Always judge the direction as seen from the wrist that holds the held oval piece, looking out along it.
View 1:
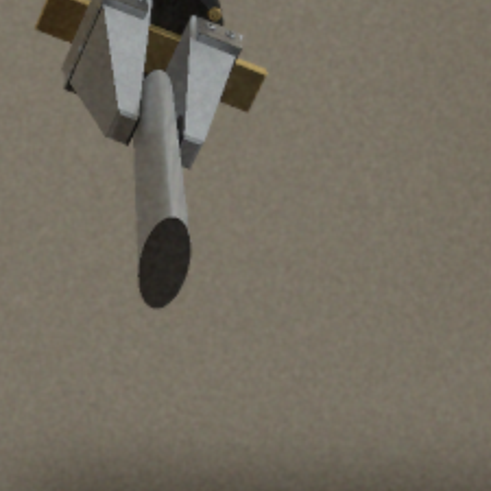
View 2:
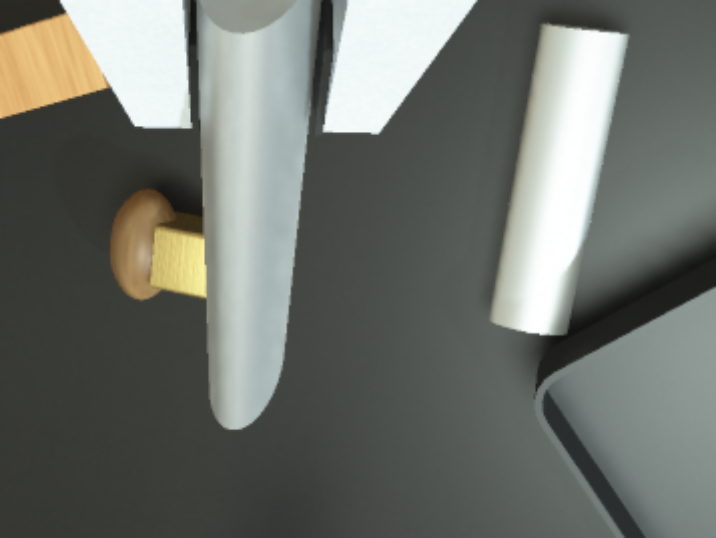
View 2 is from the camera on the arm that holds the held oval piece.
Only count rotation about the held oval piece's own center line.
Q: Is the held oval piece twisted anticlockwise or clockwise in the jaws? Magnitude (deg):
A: clockwise, 13°
